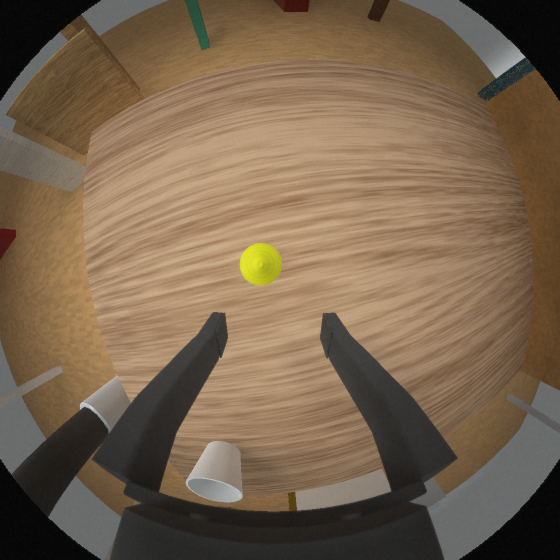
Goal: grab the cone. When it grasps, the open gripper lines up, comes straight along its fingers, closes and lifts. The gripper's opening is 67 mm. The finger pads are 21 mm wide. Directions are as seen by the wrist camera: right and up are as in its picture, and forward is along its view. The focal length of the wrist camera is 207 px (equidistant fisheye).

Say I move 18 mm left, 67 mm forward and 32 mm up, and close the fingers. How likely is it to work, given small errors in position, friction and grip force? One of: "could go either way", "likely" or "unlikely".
unlikely
